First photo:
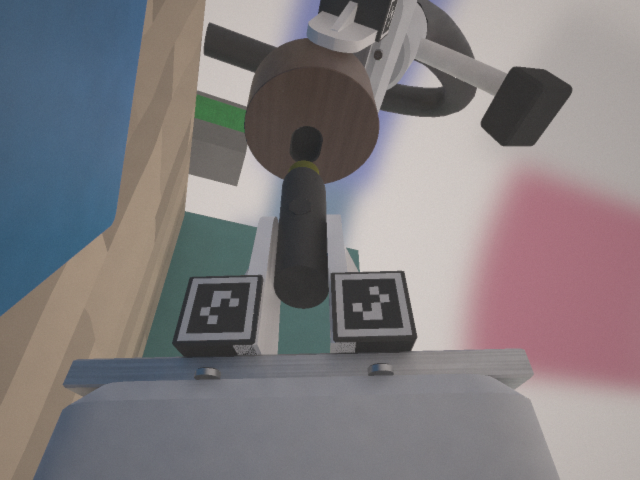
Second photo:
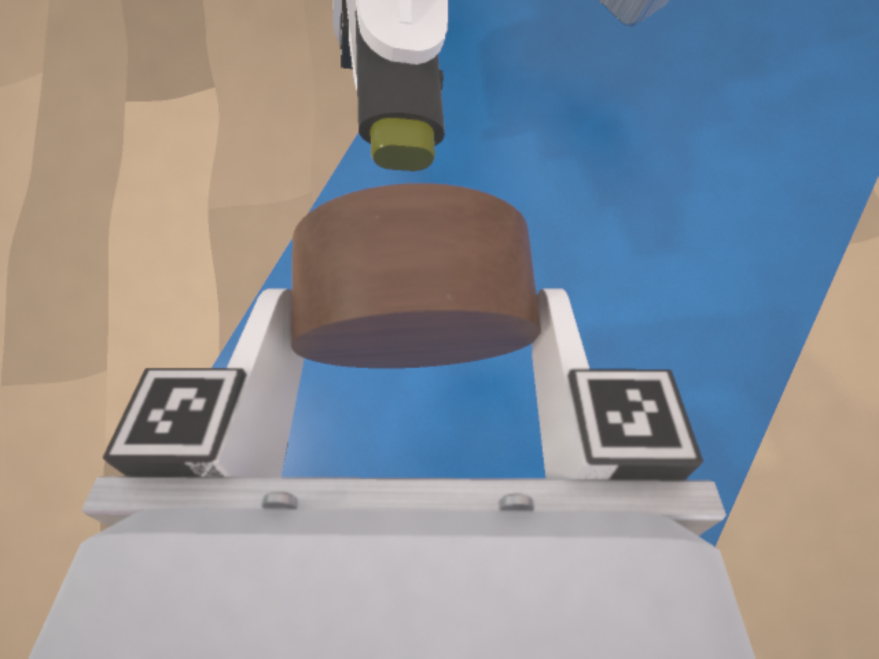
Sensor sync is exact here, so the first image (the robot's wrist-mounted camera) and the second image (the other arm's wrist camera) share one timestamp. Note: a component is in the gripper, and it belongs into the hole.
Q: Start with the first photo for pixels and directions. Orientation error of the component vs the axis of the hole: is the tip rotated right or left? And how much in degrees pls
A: right, 1°

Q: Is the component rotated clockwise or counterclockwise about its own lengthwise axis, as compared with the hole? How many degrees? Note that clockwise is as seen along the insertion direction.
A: counterclockwise, 12°

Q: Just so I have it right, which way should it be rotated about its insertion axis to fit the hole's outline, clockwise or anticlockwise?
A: Clockwise

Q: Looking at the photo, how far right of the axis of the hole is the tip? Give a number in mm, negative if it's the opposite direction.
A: -1

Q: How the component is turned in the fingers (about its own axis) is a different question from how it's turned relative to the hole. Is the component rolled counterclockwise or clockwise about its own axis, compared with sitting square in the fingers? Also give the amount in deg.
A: 0°

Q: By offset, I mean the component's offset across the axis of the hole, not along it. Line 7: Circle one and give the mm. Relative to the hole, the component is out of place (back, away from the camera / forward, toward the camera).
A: Forward, toward the camera, 5 mm

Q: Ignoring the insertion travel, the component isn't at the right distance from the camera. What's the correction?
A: Move it farther from the camera.

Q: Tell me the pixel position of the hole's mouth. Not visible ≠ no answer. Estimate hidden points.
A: (305, 145)

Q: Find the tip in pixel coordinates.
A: (304, 178)

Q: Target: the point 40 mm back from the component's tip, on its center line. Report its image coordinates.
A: (302, 271)

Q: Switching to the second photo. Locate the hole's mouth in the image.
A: (389, 250)

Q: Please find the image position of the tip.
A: (403, 158)

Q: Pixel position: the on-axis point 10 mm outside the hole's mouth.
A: (388, 212)

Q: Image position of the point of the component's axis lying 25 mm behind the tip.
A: (399, 78)

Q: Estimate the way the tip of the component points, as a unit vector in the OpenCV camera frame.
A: [0.07, 0.96, -0.27]

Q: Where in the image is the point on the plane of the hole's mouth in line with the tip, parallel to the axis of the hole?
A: (408, 251)

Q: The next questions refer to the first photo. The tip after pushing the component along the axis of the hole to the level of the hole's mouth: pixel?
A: (304, 136)
